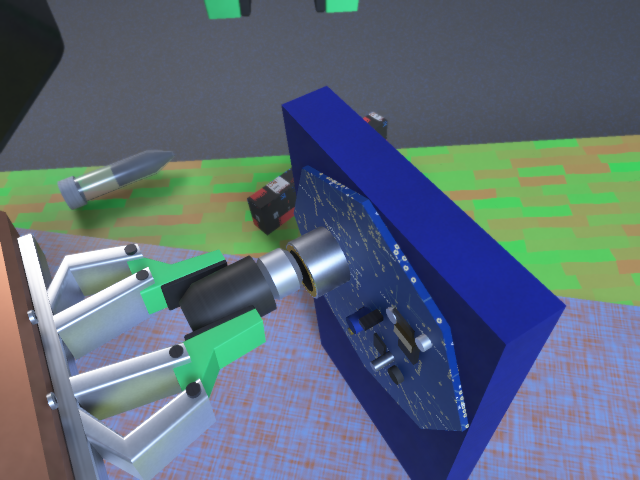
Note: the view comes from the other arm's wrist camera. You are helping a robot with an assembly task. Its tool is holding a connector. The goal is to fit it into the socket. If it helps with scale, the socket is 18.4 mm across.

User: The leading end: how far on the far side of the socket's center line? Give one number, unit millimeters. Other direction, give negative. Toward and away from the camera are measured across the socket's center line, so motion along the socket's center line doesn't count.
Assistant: -4.8
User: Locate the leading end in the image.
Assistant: (294, 265)
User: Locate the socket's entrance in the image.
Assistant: (301, 270)
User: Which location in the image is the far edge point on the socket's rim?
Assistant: (297, 272)
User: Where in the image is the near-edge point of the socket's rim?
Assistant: (305, 268)
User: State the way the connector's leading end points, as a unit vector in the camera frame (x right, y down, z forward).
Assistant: [0.86, -0.44, 0.26]
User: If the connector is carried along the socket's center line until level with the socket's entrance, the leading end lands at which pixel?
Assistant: (300, 262)
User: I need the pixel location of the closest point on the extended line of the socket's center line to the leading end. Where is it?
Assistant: (296, 273)
